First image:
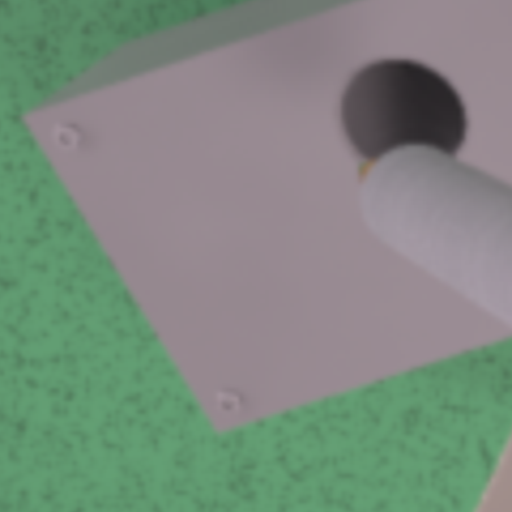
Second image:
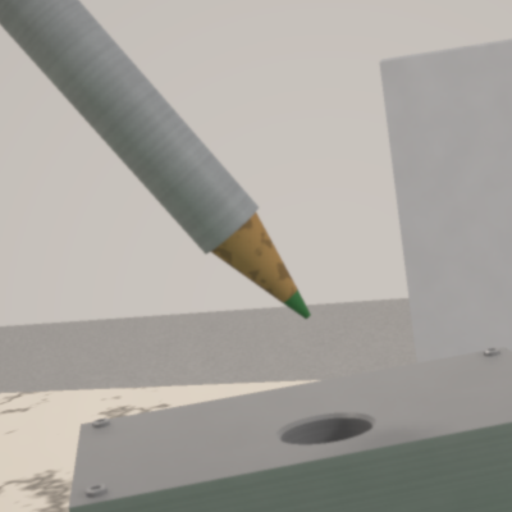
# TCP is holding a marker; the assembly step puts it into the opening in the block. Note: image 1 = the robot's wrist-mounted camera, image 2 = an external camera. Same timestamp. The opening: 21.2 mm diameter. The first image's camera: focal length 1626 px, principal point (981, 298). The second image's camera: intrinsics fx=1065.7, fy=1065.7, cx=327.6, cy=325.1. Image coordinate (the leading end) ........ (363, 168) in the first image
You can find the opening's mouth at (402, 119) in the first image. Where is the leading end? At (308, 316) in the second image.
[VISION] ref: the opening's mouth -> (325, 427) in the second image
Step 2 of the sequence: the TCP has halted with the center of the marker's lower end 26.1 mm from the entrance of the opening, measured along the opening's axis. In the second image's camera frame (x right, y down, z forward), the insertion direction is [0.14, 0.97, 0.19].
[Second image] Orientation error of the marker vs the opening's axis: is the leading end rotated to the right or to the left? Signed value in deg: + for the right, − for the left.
32.6
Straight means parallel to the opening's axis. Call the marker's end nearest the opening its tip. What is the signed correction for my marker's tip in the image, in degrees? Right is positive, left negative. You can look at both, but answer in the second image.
-32.6°
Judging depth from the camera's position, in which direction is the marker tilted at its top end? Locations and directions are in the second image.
Toward the camera's position
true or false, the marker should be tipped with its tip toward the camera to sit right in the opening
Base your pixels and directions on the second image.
true
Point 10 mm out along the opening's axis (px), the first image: (388, 139)
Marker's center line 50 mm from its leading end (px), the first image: (473, 230)
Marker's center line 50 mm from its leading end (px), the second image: (155, 143)
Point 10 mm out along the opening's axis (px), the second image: (319, 385)
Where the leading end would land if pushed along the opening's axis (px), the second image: (324, 429)
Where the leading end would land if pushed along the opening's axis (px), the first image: (403, 114)
